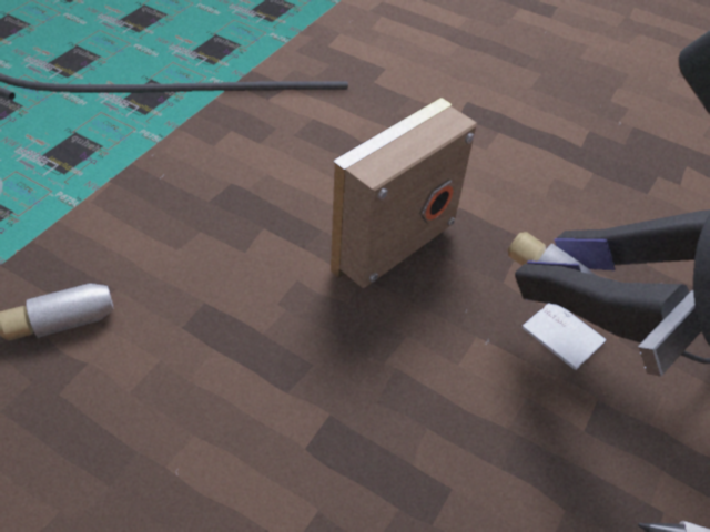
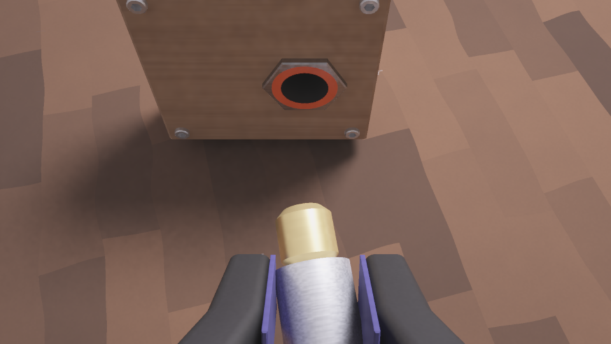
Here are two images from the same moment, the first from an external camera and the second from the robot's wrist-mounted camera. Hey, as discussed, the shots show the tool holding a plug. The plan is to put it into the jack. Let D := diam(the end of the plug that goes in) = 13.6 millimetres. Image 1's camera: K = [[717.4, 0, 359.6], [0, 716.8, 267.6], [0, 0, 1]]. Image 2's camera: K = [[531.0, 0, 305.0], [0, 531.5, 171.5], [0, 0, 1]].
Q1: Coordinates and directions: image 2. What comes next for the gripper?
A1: Tilt the plug's rear end 9° left and 10° towards the camera, pivoting on its tip. Shift the plug 1 mm right and 9 mm away from the camera. Then guide it straight in.
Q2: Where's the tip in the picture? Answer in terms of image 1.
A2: (513, 241)
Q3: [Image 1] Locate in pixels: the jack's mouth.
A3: (439, 202)
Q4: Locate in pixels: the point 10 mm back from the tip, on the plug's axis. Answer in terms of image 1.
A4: (532, 254)
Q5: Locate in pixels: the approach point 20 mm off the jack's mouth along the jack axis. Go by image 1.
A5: (470, 225)
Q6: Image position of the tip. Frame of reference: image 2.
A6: (301, 209)
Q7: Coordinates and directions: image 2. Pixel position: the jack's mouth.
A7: (304, 88)
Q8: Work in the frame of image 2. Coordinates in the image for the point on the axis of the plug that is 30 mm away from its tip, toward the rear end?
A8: (323, 338)
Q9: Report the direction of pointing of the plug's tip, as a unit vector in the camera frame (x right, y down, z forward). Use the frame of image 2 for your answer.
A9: [-0.16, -0.93, 0.34]
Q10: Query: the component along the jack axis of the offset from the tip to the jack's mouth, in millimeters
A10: 44 mm
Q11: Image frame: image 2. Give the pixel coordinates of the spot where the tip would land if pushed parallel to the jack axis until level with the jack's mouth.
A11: (302, 68)
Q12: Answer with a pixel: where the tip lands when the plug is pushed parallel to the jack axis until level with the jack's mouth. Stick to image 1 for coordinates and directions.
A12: (441, 190)
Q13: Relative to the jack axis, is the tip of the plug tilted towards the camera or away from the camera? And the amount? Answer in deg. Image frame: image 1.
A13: towards, 14°
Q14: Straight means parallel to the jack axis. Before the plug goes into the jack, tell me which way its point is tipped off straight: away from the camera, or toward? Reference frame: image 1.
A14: Toward
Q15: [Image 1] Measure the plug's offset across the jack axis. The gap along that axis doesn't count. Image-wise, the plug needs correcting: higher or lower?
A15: Lower
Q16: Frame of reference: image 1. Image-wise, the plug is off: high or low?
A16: High
